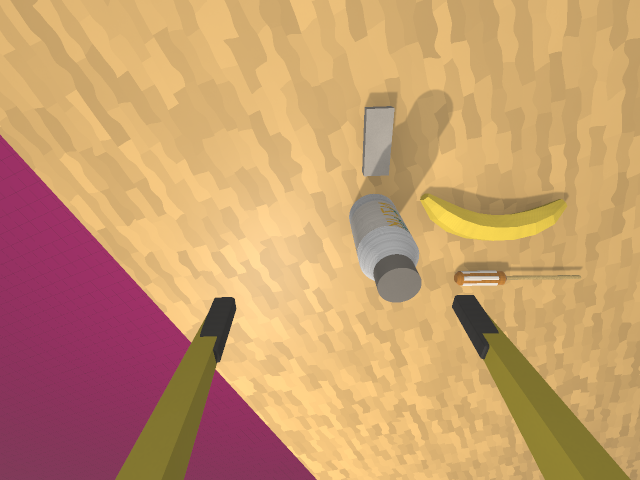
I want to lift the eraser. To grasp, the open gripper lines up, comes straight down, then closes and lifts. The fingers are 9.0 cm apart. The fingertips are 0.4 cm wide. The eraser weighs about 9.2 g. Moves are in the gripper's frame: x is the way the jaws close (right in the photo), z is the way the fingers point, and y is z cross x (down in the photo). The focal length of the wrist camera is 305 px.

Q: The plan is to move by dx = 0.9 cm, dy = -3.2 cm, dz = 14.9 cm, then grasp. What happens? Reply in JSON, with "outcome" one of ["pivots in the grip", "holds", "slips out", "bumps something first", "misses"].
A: {"outcome": "holds"}
